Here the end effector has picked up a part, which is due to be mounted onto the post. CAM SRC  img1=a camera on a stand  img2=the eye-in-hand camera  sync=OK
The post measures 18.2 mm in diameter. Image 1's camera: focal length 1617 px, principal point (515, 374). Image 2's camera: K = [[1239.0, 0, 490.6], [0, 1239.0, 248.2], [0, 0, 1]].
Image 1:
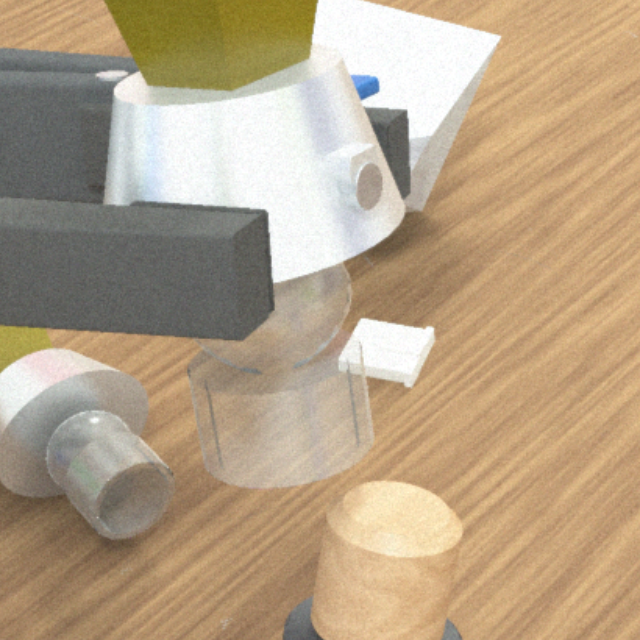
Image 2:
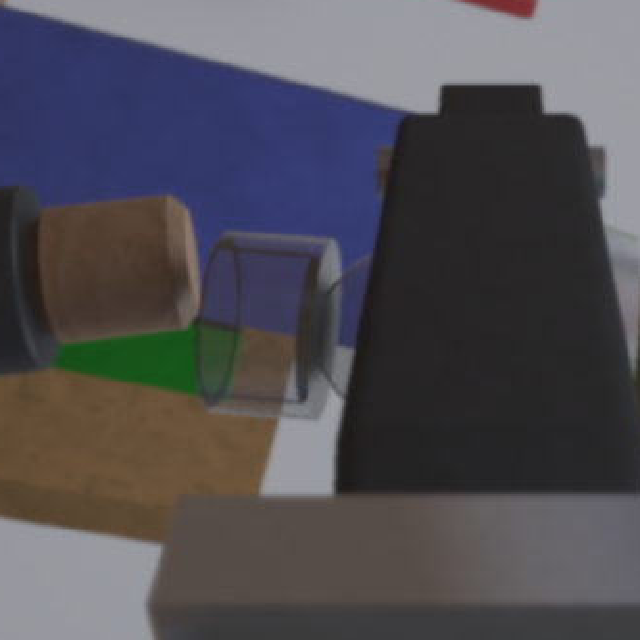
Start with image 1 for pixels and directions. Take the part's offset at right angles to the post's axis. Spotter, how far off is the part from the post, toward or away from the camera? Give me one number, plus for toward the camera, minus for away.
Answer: -4.9 mm
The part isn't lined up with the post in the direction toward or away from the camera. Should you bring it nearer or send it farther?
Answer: Nearer
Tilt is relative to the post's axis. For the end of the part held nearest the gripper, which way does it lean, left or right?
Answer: left
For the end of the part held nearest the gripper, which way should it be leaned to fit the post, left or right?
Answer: right
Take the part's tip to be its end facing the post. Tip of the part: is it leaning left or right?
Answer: Right.
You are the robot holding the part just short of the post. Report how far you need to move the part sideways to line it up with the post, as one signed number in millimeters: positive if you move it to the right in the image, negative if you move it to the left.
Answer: +15.1 mm
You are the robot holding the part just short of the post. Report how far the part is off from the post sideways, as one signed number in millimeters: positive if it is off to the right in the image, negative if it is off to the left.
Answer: -15.1 mm
